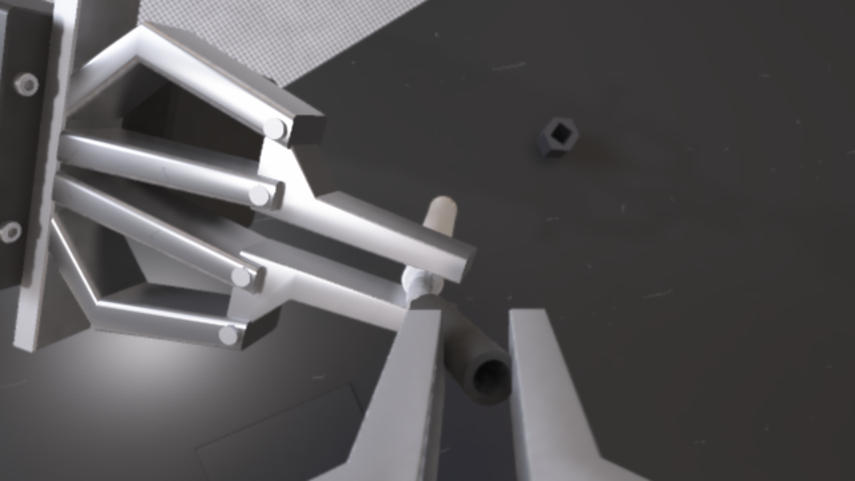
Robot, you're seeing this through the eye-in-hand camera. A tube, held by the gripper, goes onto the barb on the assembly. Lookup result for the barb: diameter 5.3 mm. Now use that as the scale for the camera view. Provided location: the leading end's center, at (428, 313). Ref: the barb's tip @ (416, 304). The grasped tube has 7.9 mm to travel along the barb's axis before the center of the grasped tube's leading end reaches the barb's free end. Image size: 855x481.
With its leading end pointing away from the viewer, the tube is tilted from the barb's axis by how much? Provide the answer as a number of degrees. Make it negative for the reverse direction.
10
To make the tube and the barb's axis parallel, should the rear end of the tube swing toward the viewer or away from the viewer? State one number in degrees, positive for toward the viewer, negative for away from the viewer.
-10
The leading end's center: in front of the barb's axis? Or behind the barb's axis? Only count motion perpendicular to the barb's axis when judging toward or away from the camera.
in front
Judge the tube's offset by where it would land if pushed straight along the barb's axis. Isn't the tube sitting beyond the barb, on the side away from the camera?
No
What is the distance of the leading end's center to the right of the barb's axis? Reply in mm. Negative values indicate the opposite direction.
2.8
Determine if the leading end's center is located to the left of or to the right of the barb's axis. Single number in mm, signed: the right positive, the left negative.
2.8
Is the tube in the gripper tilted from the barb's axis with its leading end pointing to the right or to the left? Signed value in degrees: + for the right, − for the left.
-17
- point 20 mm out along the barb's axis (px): (405, 342)
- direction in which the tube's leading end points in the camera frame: [-0.35, -0.18, 0.92]
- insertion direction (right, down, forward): [-0.03, -0.28, 0.96]
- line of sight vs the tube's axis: 21 degrees
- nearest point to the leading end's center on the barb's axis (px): (412, 318)
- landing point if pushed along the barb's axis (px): (431, 300)
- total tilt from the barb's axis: 19 degrees
